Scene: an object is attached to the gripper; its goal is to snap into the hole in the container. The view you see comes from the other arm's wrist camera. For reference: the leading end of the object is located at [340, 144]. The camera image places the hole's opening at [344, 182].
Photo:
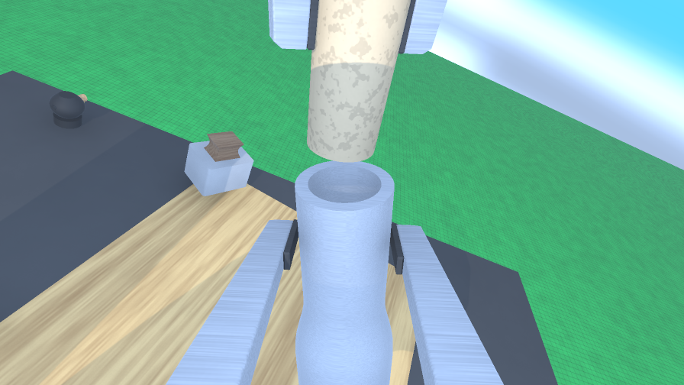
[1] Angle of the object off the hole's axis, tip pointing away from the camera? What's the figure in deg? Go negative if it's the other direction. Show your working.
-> Tip at [340, 144]
30 mm back along its center line: [358, 22]
If it were straight, that would be at [340, 20]
The difference has a component of 1.1 px towards the camera
At about 0.69 px/mm, that's 1.1 / 0.69 = 1.6 mm
Its tail end leans asin(1.6 / 30) = 3° that way, so its tip points away from the camera
So: 3
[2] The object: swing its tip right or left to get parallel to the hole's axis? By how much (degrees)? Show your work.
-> Tip at [340, 144]
30 mm back along its center line: [358, 22]
If it were straight, that would be at [340, 20]
The difference has a component of 18.3 px right
At about 4.57 px/mm, that's 18.3 / 4.57 = 4.0 mm
Its tail end leans asin(4.0 / 30) = 8° that way, so its tip points left
So: 8 degrees right
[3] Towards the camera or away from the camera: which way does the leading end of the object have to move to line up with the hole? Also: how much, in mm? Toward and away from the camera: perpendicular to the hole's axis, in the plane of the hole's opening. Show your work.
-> Tip at [340, 144], hole at [344, 182]
Gap along the axis ≈ 9.9 mm
Pushed straight in, it lands at [340, 177]
Its miss has a component of 5.4 px away from the camera
Scale that way ≈ 1.85 px/mm
Offset = 5.4 / 1.85 = 2.9 mm
So: 2.9 mm towards
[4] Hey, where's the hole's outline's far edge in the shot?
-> [344, 165]
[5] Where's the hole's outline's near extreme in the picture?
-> [344, 203]
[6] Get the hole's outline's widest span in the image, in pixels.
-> 73
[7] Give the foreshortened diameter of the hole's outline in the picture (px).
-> 37
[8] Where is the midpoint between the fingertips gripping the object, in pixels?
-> [354, 48]
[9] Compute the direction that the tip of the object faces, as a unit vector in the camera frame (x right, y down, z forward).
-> [-0.13, 0.81, 0.57]
